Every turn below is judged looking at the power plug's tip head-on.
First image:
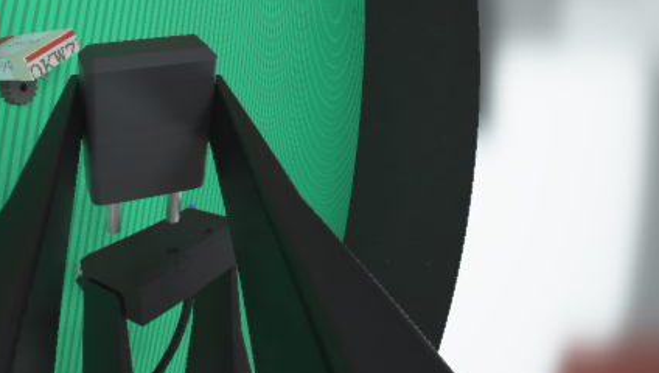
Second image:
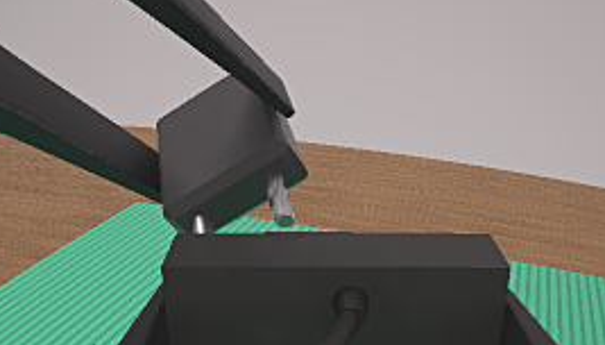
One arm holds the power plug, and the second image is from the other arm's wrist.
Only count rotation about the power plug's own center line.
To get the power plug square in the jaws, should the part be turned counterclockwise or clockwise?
counterclockwise
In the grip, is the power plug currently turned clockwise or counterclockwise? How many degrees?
clockwise, 15°
